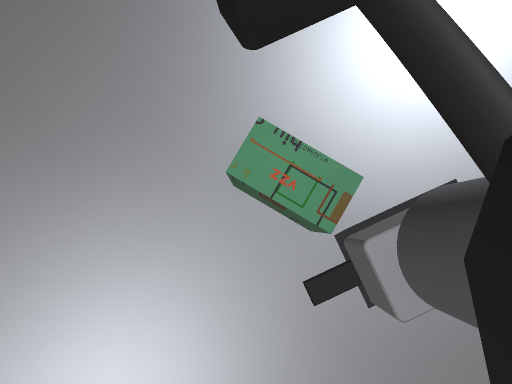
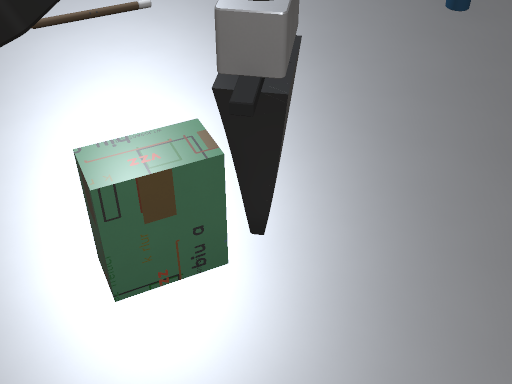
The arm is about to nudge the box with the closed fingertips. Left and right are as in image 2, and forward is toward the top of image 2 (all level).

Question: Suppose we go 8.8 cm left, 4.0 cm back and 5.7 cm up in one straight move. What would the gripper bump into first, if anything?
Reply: The box
